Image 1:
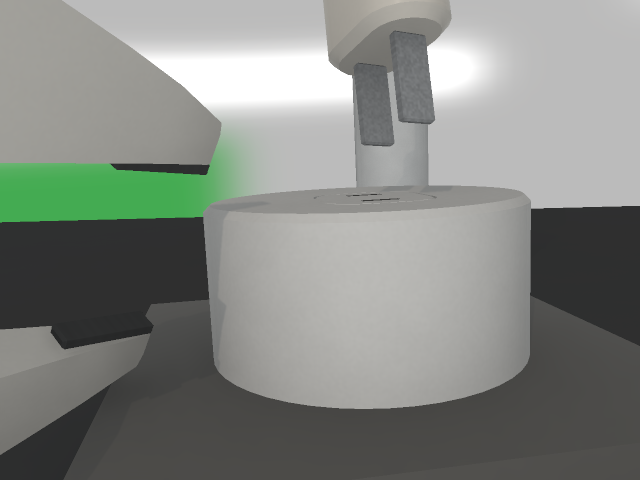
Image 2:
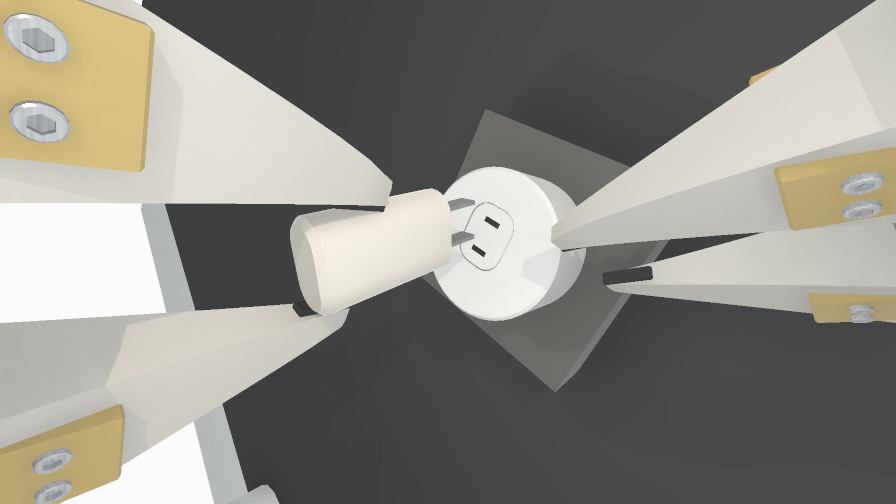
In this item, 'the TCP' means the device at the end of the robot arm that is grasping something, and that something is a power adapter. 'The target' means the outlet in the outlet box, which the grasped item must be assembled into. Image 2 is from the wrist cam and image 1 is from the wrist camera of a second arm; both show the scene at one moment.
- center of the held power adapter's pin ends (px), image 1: (396, 134)
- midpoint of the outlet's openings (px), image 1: (371, 197)
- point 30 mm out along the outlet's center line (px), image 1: (366, 30)
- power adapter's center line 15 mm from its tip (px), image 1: (387, 53)
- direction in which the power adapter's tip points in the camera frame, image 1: [0.09, 0.99, -0.13]
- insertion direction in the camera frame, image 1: [0.04, 0.99, 0.15]
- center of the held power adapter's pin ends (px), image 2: (468, 218)
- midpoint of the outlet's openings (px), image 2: (485, 236)
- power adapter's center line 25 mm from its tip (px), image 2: (416, 234)
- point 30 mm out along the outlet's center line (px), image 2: (435, 237)
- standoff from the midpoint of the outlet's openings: 11 mm
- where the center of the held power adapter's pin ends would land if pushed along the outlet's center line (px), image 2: (485, 219)
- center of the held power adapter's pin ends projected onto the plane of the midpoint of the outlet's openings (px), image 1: (398, 198)
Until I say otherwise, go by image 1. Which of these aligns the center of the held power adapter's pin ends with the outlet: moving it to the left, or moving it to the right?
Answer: left
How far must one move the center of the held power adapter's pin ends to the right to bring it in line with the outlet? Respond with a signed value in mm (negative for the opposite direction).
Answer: -5
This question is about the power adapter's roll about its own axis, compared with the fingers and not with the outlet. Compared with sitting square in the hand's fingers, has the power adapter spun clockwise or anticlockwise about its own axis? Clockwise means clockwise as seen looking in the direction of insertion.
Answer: anticlockwise
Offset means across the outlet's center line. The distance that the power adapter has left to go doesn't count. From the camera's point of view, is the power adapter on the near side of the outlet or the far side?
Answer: The near side.
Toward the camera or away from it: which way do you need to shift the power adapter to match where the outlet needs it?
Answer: Away
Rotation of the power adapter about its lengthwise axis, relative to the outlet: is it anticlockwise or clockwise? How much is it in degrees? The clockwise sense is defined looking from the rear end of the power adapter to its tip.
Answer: 17 degrees anticlockwise
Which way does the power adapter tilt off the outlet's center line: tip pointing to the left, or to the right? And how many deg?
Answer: 4 degrees right
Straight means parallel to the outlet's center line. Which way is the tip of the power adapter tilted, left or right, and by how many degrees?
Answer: Right, 4 degrees
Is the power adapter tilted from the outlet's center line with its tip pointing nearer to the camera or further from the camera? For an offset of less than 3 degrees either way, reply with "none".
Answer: nearer
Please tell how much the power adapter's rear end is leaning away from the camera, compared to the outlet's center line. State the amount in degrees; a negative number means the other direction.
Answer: +16
